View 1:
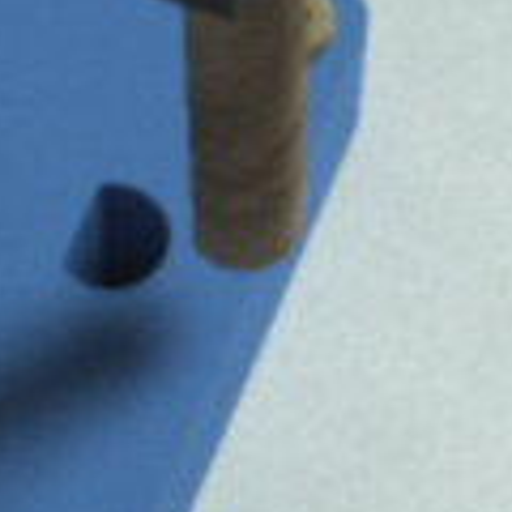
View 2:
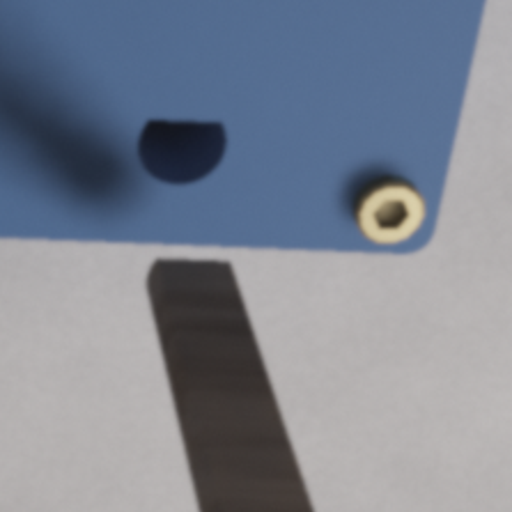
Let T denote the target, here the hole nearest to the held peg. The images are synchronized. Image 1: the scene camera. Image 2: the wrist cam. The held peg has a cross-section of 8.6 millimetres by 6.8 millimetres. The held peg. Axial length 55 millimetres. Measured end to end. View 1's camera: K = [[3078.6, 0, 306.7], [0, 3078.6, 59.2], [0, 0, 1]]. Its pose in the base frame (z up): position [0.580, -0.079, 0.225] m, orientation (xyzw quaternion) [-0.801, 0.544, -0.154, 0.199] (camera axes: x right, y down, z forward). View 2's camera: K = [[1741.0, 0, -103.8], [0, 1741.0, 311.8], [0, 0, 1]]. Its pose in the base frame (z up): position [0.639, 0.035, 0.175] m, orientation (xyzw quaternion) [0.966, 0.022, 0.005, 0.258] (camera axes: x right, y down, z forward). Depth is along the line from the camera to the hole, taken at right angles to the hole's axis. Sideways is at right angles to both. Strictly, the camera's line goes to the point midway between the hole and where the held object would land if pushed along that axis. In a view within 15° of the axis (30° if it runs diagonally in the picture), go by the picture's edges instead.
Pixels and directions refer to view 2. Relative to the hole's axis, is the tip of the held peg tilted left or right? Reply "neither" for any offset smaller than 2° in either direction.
neither
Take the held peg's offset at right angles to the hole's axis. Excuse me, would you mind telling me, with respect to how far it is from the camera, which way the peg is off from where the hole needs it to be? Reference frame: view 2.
Too far from the camera
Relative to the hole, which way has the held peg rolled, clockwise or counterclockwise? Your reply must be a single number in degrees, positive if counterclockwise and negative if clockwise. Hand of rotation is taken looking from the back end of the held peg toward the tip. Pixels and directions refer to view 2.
0
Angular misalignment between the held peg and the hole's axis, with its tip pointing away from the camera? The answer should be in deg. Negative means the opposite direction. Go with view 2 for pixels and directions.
1
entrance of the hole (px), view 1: [111, 236]
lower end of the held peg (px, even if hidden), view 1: [243, 219]
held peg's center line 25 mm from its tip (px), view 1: [241, 51]
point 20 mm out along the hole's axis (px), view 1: [104, 110]
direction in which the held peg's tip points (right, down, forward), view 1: [-0.01, 0.48, 0.88]
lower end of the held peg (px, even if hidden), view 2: [189, 279]
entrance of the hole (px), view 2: [182, 144]
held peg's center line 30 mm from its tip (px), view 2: [238, 450]
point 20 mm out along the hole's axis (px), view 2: [213, 237]
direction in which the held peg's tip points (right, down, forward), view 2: [0.01, -0.49, 0.87]
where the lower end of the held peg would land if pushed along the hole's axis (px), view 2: [176, 235]
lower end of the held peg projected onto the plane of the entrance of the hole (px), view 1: [241, 274]
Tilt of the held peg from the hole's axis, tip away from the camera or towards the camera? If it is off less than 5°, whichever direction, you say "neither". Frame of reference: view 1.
neither
